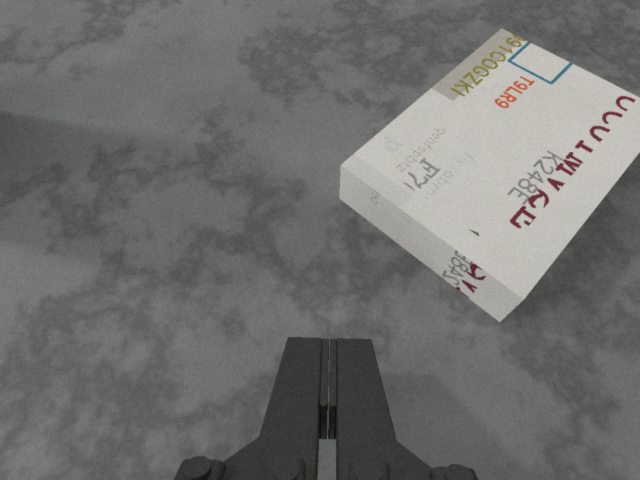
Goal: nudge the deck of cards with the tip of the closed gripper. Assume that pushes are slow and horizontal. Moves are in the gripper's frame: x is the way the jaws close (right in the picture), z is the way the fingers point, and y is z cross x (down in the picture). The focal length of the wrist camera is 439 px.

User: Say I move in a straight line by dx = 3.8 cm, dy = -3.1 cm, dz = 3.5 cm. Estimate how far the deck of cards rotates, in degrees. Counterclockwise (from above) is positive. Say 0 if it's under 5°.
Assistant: 0
